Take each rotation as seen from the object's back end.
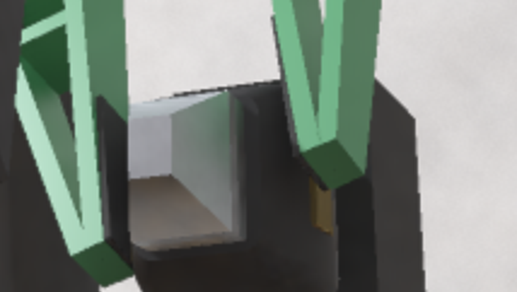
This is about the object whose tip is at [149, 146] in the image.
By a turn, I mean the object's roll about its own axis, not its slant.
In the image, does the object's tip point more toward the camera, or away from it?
toward
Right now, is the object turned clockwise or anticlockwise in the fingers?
anticlockwise
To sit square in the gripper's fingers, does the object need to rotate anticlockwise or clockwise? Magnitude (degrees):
clockwise, 16 deg
